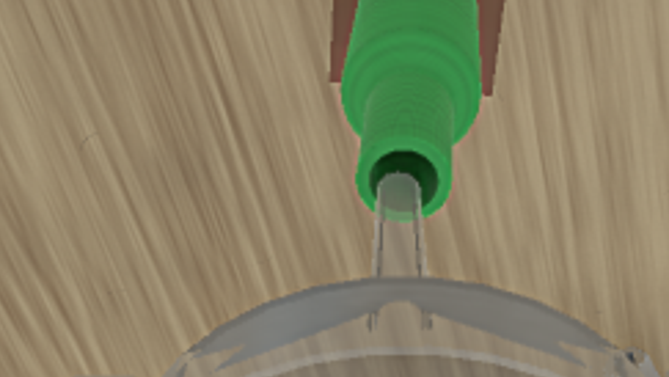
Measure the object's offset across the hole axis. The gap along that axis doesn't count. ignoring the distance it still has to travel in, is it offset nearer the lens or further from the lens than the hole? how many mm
further from the lens, 0.7 mm

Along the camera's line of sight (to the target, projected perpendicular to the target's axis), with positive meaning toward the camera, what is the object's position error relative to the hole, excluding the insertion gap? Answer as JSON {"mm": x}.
{"mm": -0.7}

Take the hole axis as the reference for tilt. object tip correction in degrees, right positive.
2.7

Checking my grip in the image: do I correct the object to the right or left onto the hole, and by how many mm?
Right, 0.6 mm

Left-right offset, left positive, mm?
0.6 mm
